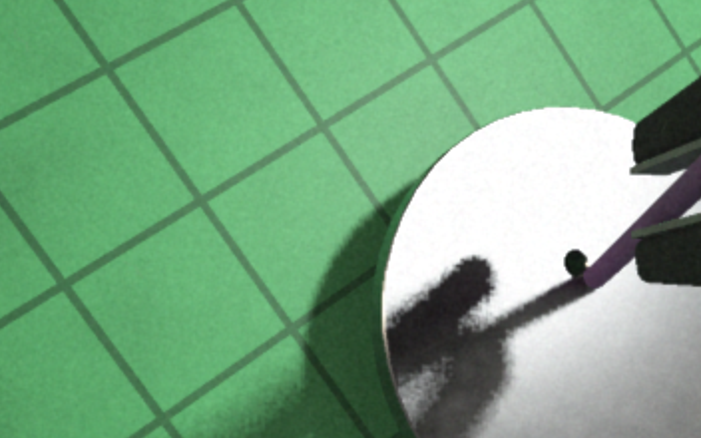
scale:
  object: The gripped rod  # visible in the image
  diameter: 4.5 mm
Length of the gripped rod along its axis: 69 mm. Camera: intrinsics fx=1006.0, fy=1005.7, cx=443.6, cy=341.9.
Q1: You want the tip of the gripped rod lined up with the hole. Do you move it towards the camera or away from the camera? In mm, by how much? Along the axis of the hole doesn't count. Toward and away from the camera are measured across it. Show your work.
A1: Tip at [594, 278], hole at [576, 263]
Gap along the axis ≈ 0.5 mm
Pushed straight in, it lands at [592, 278]
Its miss has a component of 9.7 px away from the camera
Scale that way ≈ 4.64 px/mm
Offset = 9.7 / 4.64 = 2.1 mm
Answer: towards, 2.1 mm
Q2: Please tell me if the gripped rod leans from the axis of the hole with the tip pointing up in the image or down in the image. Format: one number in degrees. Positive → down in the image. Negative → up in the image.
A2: 10
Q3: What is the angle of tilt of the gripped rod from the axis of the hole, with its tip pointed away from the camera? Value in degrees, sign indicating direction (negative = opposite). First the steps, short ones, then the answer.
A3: Tip at [594, 278]
30 mm back along its center line: [653, 222]
If it were straight, that would be at [692, 242]
The difference has a component of 26.1 px towards the camera
At about 5.23 px/mm, that's 26.1 / 5.23 = 5.0 mm
Its rear end leans asin(5.0 / 30) = 10° that way, so its tip points away from the camera
Answer: 10
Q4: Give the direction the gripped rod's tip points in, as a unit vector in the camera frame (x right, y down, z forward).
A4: [-0.16, 0.23, 0.96]
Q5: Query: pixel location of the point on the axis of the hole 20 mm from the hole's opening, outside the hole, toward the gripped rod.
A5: [636, 238]
